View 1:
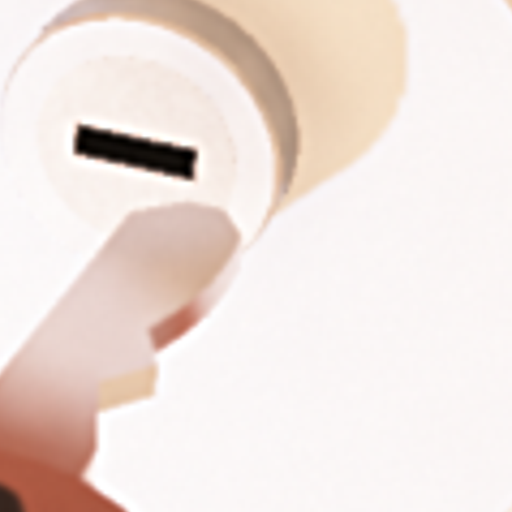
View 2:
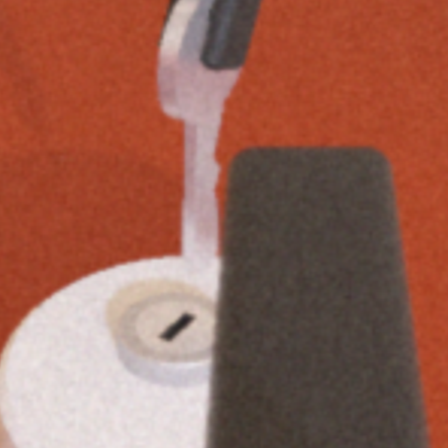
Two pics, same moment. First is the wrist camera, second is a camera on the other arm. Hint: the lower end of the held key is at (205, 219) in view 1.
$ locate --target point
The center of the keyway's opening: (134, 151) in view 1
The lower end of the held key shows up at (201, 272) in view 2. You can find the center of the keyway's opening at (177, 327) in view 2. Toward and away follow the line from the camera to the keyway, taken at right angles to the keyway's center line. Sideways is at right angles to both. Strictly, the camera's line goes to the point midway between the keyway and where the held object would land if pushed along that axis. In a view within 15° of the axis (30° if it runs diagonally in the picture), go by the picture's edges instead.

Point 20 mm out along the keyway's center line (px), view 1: (36, 293)
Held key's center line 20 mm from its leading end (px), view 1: (96, 364)
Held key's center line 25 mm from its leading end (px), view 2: (203, 152)
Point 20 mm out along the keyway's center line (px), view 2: (184, 231)
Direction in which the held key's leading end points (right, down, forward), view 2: [-0.04, 0.86, 0.50]
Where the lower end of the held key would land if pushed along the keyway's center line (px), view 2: (198, 306)
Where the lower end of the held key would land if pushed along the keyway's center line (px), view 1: (235, 170)
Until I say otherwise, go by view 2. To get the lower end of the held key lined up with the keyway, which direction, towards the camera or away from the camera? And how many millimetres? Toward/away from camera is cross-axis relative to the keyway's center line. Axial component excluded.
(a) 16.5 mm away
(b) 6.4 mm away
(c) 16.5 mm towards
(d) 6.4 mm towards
d
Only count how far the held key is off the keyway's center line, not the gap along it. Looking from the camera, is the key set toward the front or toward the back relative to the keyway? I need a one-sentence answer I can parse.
It is set toward the back.
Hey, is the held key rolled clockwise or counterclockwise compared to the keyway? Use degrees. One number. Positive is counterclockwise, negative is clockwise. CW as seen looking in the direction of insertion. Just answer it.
+1
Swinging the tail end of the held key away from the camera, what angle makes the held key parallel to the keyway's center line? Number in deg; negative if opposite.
+1
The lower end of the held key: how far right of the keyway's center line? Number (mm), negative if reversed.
+3.4
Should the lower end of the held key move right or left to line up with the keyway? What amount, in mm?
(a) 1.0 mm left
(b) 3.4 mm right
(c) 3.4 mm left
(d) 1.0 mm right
c
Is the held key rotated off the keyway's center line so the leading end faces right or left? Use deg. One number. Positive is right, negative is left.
+3
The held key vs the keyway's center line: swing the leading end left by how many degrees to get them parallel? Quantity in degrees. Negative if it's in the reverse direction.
+3
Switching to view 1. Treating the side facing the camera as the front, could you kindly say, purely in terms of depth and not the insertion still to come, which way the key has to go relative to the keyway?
Toward the back
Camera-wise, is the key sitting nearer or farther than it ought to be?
nearer
